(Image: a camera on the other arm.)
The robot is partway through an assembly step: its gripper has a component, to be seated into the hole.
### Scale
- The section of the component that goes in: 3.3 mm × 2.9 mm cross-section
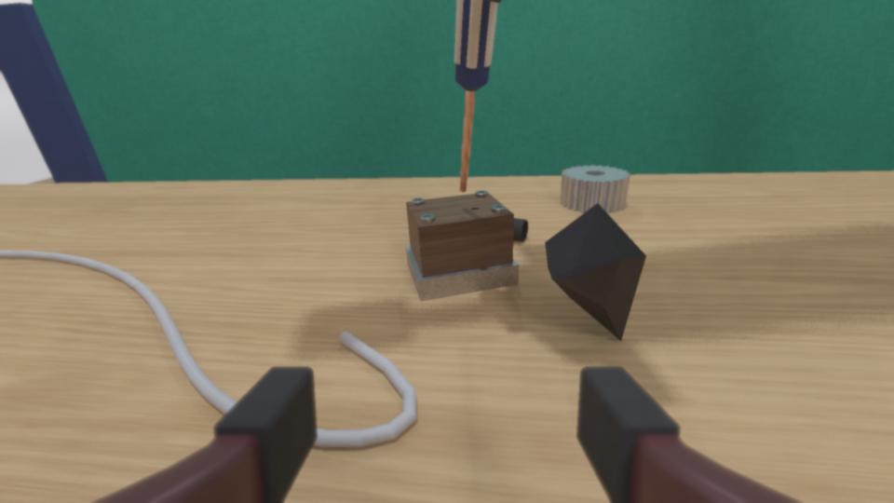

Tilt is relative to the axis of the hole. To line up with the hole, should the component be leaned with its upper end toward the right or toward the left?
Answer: Its upper end should be leaned toward the left.
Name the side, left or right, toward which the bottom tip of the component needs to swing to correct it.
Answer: right
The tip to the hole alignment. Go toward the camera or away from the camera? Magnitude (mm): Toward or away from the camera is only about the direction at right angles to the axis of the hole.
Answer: 1.1 mm away
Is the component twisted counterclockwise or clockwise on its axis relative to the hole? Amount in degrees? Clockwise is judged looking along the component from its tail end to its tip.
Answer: Can't tell exactly from this view: somewhere between 40.0 degrees clockwise and 25.0 degrees counterclockwise. A closer look or another angle would help.
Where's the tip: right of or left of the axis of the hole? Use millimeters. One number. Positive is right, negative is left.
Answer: -5.2
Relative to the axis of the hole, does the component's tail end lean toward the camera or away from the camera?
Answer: Toward
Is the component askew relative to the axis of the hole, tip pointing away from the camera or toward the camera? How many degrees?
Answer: 23.2 degrees away
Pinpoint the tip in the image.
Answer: x=463, y=190
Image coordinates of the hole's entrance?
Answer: x=474, y=208
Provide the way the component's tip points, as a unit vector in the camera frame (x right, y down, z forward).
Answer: [-0.03, 0.66, 0.75]
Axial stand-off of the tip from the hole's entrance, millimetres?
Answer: 9.3 mm
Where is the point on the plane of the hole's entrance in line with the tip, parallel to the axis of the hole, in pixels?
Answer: x=463, y=209
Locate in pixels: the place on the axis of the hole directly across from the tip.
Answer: x=474, y=189
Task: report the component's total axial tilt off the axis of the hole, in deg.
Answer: 23.7
